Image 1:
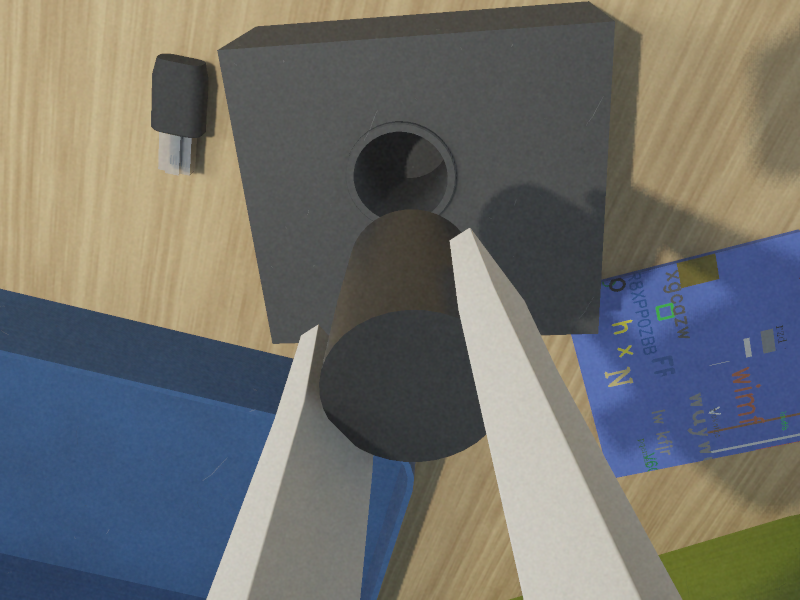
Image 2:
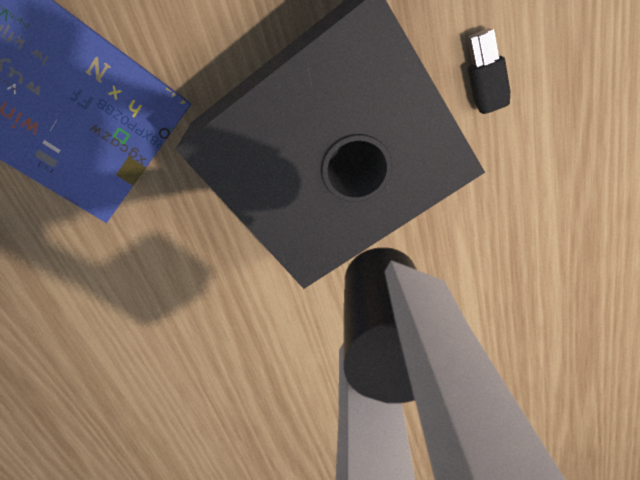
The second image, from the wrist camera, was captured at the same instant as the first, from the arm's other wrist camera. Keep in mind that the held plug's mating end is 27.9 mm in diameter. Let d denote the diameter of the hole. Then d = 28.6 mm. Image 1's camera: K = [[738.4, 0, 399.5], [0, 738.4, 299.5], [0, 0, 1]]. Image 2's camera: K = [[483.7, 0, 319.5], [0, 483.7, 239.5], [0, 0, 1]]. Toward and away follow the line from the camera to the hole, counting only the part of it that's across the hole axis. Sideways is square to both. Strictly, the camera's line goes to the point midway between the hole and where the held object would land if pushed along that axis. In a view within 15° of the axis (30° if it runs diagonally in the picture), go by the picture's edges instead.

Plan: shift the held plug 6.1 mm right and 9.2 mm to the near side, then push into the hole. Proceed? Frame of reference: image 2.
No. Tilt the held plug's rear end 4° right, pivoting on its tip. Then make that move, and slide it straight in.
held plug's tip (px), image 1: (411, 265)
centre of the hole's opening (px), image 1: (400, 178)
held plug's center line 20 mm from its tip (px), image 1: (412, 316)
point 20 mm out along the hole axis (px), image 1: (395, 201)
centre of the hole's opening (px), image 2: (357, 169)
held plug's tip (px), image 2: (380, 278)
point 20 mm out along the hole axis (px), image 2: (363, 186)
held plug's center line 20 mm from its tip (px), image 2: (387, 314)
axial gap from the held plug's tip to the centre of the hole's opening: 77.2 mm
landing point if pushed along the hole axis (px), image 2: (351, 190)
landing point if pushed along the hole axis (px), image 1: (426, 153)
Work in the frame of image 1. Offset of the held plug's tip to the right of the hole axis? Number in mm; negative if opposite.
6.3
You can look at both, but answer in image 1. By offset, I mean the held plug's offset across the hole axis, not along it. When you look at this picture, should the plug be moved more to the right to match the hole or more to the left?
left
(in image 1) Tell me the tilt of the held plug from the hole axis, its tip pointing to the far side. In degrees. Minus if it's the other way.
-1
